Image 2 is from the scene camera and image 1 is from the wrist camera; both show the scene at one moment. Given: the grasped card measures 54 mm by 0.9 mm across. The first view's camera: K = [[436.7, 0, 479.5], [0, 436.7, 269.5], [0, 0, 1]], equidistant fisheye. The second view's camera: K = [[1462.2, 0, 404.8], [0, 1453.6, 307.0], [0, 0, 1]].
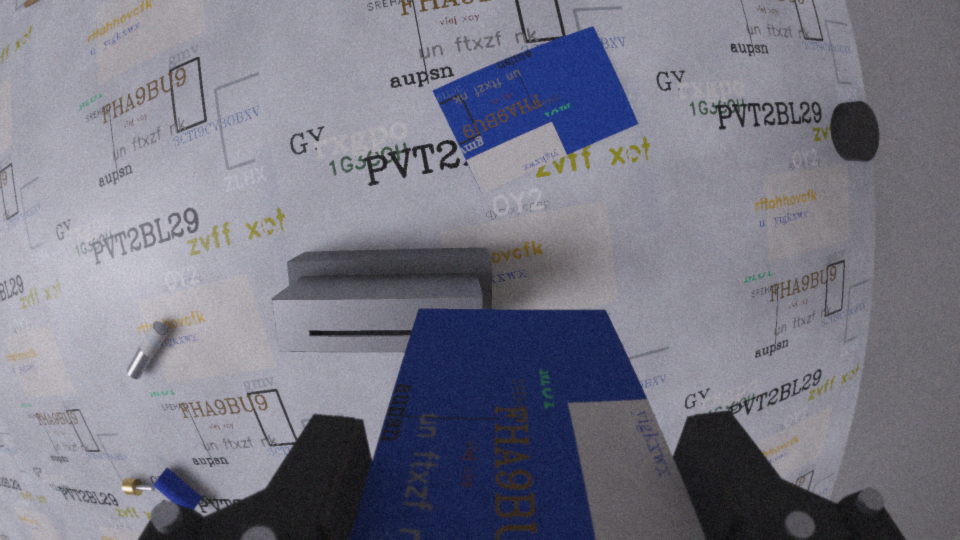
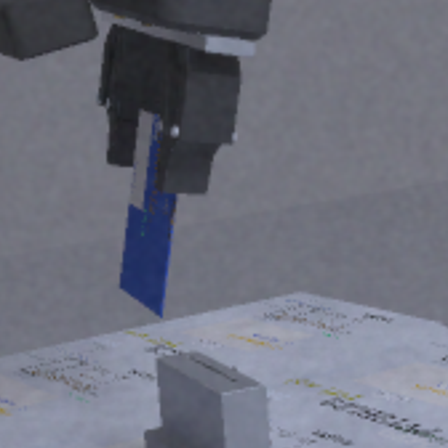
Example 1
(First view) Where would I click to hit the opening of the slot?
(383, 333)

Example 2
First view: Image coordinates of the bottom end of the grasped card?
(513, 310)

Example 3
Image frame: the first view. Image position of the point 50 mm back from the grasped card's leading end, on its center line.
(523, 434)

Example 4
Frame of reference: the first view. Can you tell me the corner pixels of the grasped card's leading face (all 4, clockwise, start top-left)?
(423, 308), (600, 308), (600, 311), (423, 310)

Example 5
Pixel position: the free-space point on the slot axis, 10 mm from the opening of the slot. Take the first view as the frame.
(379, 344)

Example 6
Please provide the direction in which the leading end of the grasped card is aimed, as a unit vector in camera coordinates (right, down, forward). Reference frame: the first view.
[0.02, -0.39, 0.92]

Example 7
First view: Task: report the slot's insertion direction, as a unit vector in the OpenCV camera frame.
[-0.07, -0.21, 0.97]

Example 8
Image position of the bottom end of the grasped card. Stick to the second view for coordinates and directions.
(139, 302)

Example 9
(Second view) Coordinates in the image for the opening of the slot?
(211, 368)

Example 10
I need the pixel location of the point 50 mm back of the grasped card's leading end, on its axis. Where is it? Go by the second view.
(152, 196)

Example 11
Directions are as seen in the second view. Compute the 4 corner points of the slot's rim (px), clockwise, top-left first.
(186, 356), (190, 355), (238, 380), (234, 381)

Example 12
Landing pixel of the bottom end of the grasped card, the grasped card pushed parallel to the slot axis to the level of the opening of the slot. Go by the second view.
(144, 355)

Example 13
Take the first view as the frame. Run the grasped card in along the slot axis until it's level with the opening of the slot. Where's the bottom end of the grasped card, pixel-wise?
(502, 287)

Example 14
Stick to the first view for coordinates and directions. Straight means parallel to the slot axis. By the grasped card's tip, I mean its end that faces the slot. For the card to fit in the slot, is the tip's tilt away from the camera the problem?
No

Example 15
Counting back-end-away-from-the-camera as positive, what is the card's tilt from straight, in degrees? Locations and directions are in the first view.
10.7 degrees

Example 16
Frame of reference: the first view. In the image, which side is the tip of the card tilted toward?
Right

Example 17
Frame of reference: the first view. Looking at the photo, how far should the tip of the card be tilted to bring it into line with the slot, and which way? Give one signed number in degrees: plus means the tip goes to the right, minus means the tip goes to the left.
-4.5°

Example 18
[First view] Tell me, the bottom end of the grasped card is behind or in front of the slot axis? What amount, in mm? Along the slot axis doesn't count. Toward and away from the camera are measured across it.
In front, 18.8 mm

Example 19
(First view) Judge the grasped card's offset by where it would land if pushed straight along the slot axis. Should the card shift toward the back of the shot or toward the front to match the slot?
Toward the back
